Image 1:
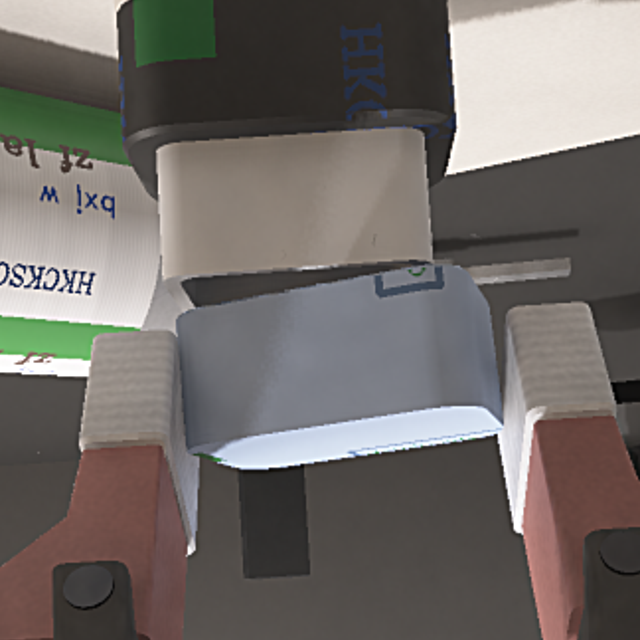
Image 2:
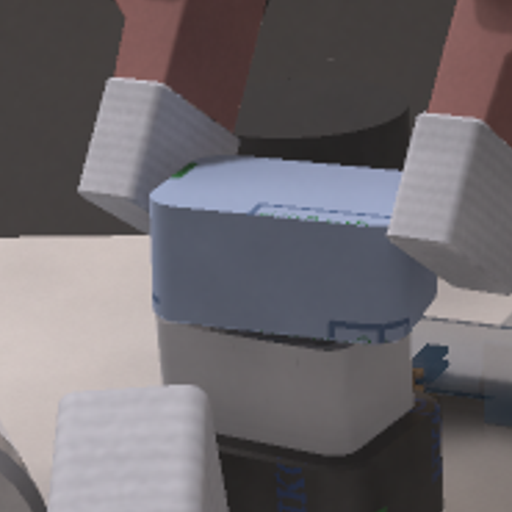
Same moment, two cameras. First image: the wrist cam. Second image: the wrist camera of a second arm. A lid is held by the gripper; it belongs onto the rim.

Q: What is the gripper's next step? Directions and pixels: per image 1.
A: Tilt the lid's tail end 2.5° left and 3.2° away from the camera, pivoting on its leading end. Twist it 14.8° clockwise, as seen from its tail end. Move the lid 4 mm left and 2 mm toward the camera. Then guide it straight on.
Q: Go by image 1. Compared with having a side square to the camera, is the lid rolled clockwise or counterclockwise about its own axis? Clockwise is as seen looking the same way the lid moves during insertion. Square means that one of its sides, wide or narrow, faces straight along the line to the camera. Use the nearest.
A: counterclockwise
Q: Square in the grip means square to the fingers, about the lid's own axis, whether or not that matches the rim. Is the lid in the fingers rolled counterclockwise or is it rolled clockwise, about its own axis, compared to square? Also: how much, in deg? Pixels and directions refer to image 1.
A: 14.8° counterclockwise
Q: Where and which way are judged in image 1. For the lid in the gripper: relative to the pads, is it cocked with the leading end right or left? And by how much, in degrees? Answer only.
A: 2.5° left
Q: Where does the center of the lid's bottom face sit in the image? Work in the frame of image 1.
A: [336, 312]
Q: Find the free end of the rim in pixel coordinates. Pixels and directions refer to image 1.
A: [301, 289]
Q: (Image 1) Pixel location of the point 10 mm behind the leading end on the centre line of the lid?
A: [345, 395]
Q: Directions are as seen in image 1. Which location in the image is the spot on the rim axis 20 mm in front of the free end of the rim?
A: [311, 461]
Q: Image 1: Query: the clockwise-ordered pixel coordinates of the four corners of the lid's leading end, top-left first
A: [160, 313], [459, 256], [494, 311], [239, 356]
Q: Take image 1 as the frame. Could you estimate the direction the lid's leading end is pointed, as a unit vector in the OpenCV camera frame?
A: [-0.11, -0.98, 0.16]
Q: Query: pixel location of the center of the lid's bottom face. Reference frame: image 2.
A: [297, 303]
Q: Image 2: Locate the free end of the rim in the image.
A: [282, 310]
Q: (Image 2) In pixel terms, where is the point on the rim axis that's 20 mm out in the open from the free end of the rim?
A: [272, 164]
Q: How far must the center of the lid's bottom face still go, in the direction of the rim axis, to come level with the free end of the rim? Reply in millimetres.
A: 2 mm
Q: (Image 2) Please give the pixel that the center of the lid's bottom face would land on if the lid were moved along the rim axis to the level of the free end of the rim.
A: [298, 320]
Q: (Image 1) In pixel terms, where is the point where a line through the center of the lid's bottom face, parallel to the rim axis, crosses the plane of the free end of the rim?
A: [335, 292]
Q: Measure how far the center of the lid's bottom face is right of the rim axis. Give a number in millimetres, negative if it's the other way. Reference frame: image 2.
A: 2
